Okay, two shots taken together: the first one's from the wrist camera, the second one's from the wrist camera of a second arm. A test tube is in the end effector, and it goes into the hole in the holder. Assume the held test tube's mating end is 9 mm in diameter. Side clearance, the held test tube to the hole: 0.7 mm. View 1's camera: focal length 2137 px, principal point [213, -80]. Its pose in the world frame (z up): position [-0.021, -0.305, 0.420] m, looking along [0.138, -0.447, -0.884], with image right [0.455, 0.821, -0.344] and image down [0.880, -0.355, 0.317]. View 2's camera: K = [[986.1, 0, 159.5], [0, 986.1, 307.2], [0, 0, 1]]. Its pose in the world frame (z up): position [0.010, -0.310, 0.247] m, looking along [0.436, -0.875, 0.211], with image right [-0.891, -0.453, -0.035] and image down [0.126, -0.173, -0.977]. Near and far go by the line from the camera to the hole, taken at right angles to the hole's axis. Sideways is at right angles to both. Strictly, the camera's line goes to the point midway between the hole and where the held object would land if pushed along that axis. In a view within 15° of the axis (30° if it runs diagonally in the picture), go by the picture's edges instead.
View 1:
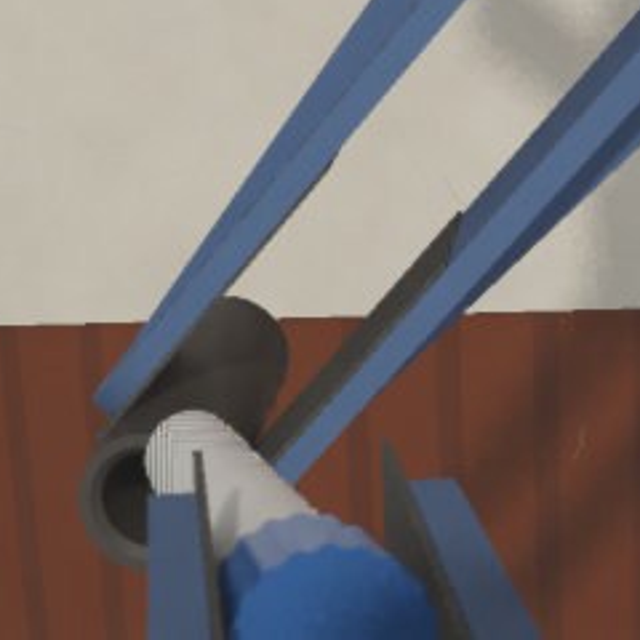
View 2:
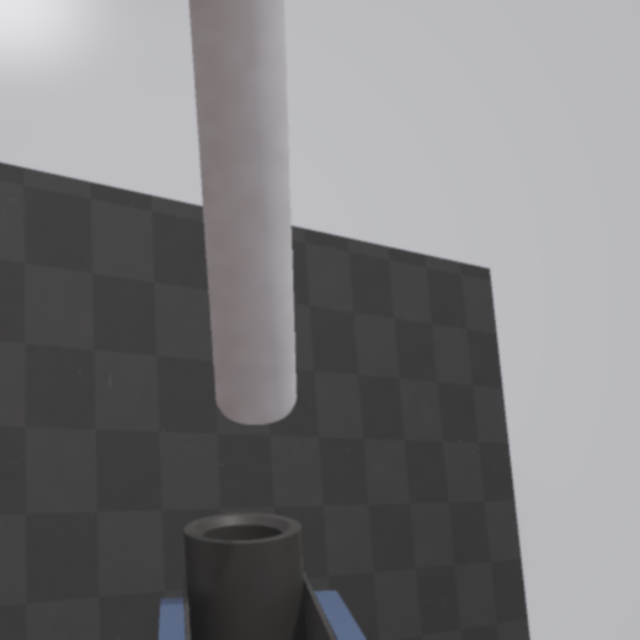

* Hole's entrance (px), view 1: [148, 503]
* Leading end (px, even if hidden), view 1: [192, 458]
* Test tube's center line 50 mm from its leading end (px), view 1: [246, 533]
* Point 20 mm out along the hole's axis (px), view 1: [101, 589]
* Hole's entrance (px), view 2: [242, 527]
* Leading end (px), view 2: [256, 405]
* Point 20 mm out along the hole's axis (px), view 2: [234, 373]
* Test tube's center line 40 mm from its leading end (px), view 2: [238, 48]
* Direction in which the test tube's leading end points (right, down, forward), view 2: [0.08, 0.90, 0.42]
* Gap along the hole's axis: 0.018 m
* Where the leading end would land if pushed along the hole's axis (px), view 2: [263, 561]
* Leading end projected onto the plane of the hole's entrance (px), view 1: [228, 390]

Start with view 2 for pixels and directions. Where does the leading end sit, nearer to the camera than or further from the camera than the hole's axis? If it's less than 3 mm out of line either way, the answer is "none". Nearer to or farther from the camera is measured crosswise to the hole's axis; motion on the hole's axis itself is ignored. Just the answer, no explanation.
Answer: Nearer

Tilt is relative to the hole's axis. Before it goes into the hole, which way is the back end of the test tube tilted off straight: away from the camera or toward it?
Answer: The back end is tilted 23° toward the camera.

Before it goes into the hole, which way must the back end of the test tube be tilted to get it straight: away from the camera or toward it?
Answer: The back end must be tilted 23° away from the camera.

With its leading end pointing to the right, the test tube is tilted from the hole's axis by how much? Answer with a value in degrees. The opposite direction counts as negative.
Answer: 0

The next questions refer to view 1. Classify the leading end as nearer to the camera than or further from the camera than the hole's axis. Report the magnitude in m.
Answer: Nearer, 0.015 m

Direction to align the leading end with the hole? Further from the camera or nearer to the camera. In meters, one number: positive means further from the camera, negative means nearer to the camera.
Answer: 0.015
